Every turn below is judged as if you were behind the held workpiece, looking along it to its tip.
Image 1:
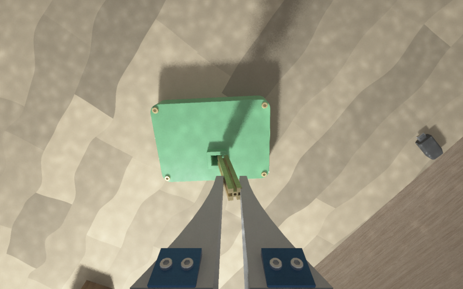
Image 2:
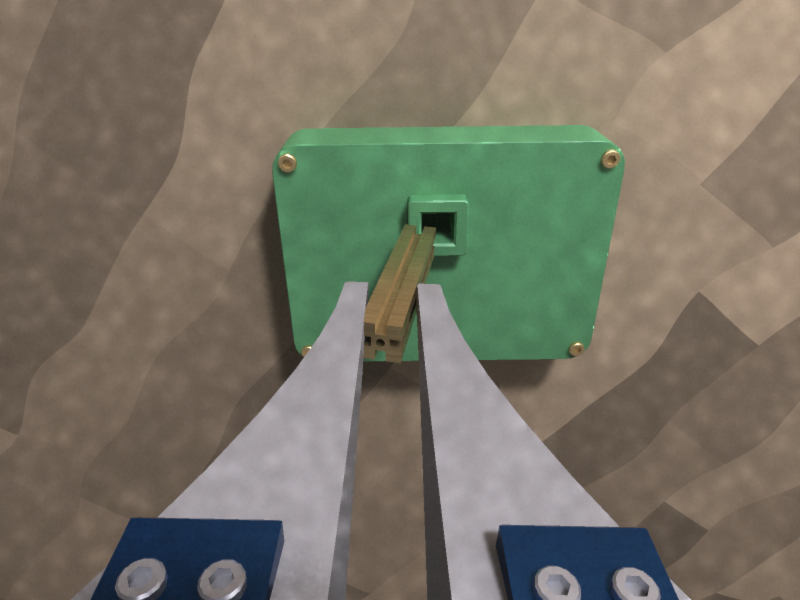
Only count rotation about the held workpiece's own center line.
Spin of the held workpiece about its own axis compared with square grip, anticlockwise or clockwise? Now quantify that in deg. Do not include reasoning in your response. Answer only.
0°
